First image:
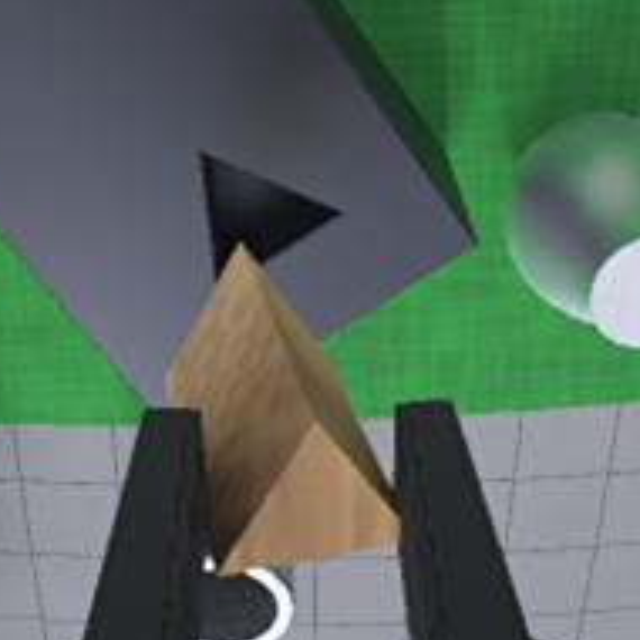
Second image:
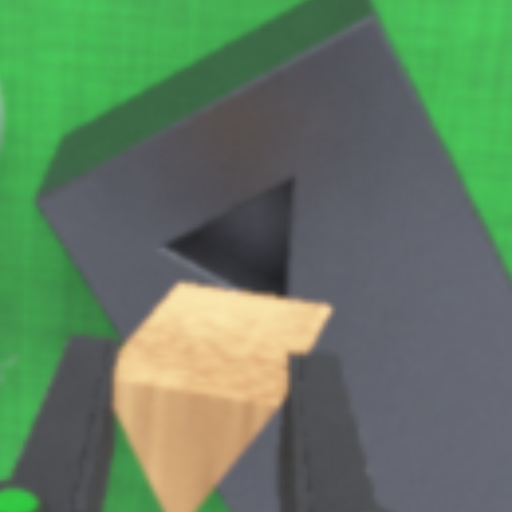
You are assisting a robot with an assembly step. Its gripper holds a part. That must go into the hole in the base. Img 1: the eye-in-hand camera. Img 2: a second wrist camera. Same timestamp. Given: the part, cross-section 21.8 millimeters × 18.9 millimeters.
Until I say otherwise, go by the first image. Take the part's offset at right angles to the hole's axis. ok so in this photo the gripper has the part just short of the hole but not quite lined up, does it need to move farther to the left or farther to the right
farther to the right
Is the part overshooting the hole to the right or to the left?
left
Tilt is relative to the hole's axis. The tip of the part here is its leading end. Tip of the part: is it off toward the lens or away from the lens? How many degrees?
Toward the lens, 2°
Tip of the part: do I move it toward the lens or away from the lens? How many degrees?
Away from the lens, 2°
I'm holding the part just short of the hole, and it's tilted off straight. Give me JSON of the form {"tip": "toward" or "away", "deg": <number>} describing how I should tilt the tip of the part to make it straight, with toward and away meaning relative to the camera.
{"tip": "away", "deg": 2}
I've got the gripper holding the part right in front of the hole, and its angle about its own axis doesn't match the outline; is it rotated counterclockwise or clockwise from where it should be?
It's rotated 33° clockwise from where it should be.
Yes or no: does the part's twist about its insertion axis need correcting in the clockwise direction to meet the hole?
No
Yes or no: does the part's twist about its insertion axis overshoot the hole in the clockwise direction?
Yes
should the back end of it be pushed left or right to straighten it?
left
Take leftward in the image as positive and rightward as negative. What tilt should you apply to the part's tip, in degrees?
-13°
